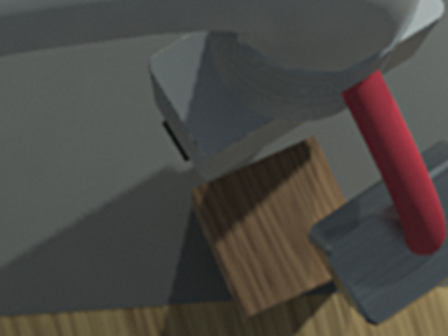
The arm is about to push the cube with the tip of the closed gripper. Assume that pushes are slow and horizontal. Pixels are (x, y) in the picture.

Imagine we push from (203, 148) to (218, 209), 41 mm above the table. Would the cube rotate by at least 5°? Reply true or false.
true

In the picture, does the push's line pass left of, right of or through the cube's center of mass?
Left of it

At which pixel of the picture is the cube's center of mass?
(277, 231)

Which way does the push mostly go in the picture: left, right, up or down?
down
